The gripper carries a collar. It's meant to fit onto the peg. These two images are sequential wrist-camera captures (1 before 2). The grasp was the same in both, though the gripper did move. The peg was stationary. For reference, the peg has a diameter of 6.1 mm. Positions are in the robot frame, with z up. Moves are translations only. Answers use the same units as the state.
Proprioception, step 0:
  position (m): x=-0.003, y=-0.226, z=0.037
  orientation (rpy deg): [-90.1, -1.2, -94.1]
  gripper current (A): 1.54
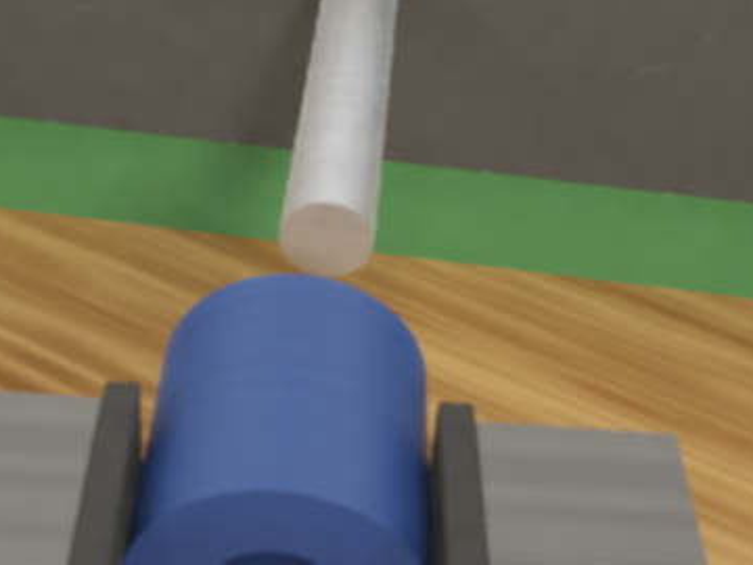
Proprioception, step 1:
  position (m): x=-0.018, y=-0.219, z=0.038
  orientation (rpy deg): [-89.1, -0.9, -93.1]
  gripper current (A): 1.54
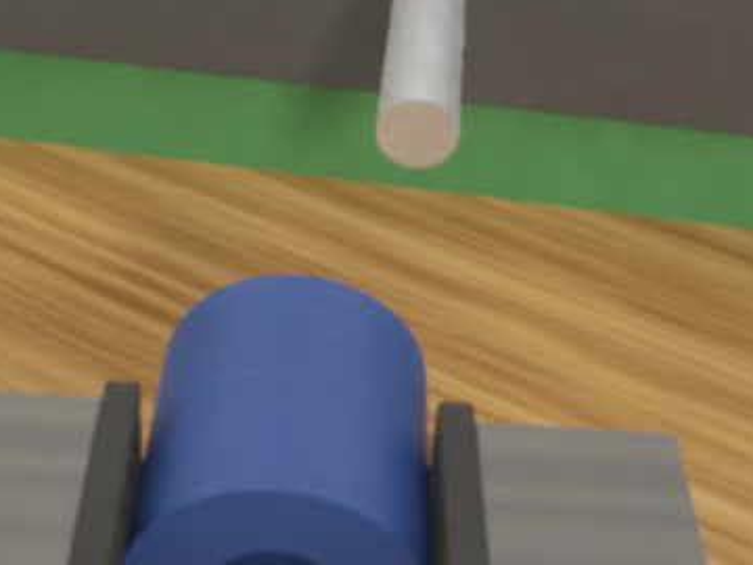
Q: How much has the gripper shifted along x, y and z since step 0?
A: x=-0.015, y=0.007, z=0.001
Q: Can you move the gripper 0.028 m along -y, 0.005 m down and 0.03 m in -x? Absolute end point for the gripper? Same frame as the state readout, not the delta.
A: x=-0.048, y=-0.247, z=0.033
